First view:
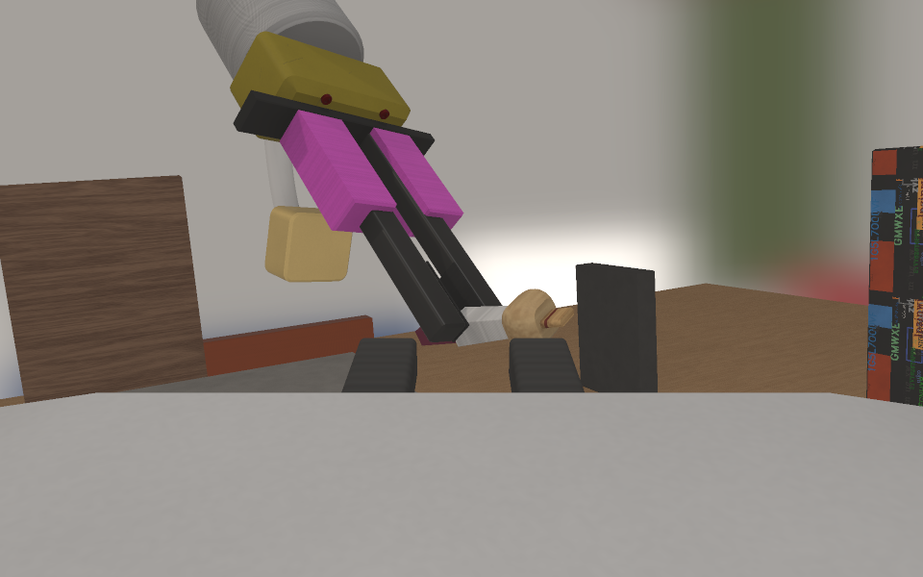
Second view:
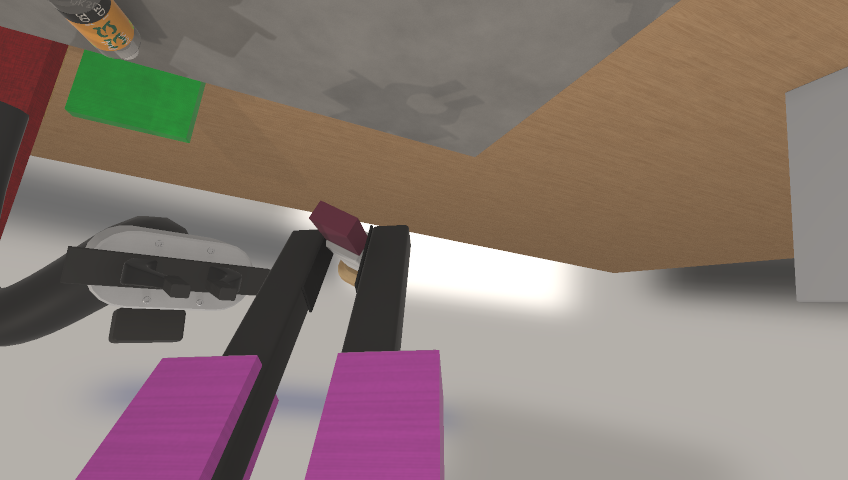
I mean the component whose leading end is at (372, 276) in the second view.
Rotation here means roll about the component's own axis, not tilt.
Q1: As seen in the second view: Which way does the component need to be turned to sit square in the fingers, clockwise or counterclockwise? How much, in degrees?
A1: Counterclockwise, 28.7 degrees
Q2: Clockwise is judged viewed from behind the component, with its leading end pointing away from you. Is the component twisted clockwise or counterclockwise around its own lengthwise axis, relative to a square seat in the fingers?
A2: Clockwise
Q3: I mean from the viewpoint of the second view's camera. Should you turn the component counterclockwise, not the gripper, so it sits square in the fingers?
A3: Yes
